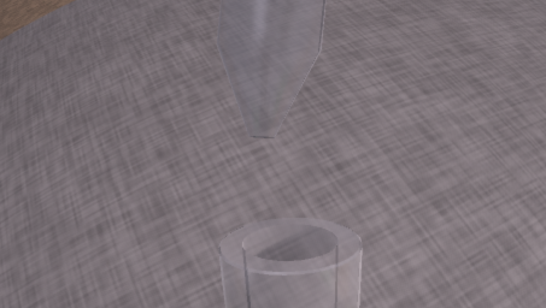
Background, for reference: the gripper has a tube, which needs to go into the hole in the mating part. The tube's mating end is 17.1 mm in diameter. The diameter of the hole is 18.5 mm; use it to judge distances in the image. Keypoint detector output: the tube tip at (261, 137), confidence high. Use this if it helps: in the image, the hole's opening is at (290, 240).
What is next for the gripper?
Tilt the tube's back end 5.7 degrees left and 4.9 degrees towards the camera, pivoting on its tip. Shift the tube 4.4 mm right and 4.3 mm away from the camera. Then guide it straight in.

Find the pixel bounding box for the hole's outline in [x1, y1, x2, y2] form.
[242, 224, 338, 260]

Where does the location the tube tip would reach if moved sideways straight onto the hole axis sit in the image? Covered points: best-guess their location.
(287, 132)

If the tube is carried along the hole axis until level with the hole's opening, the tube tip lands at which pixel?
(267, 250)
